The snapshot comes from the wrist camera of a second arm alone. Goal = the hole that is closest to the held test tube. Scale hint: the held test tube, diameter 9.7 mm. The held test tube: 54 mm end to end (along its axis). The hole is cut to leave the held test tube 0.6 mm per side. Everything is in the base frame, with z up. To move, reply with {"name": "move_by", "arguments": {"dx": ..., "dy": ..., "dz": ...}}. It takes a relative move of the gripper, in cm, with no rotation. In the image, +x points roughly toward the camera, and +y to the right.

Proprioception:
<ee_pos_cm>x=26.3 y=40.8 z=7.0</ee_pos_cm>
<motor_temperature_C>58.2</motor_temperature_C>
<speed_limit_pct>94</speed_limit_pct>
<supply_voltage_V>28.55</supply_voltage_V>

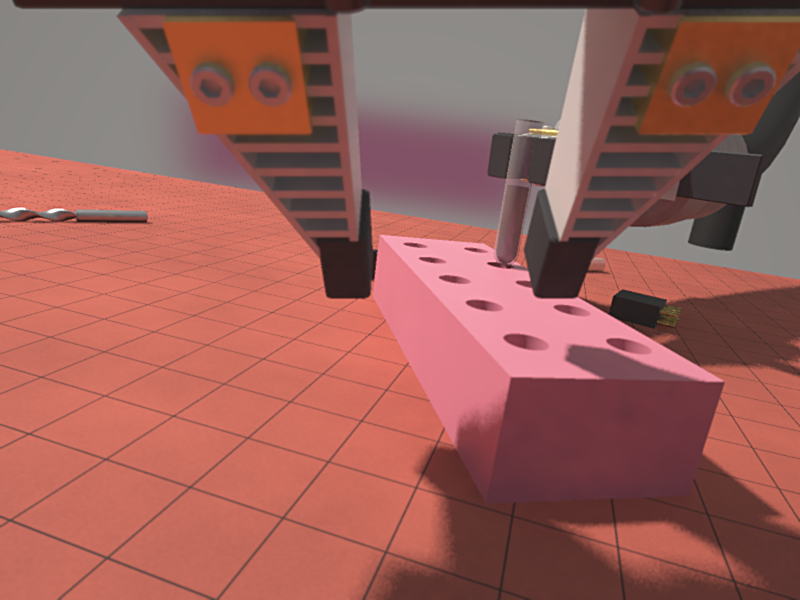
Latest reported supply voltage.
28.55 V
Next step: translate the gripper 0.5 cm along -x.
{"name": "move_by", "arguments": {"dx": -0.5, "dy": 0.0, "dz": 0.0}}
